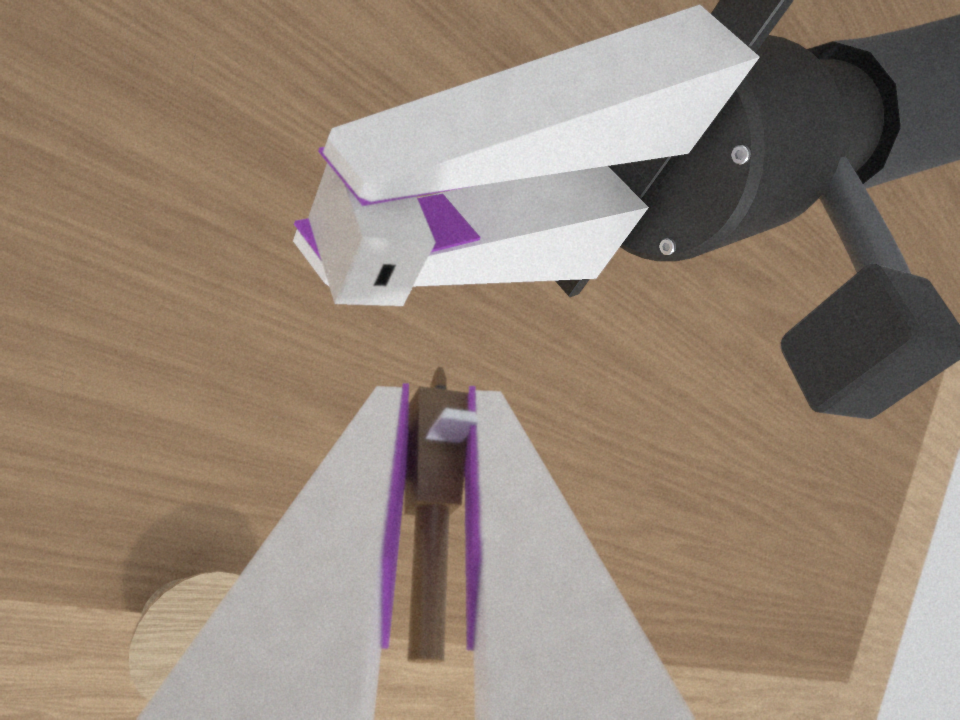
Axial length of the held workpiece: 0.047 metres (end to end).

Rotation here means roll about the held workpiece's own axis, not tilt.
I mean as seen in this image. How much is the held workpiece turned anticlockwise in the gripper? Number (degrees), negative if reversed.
-14

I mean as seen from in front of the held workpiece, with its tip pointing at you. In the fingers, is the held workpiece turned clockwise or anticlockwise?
anticlockwise

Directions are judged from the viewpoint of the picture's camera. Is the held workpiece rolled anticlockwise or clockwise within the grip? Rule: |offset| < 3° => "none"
clockwise

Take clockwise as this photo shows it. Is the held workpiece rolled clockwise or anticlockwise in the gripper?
clockwise
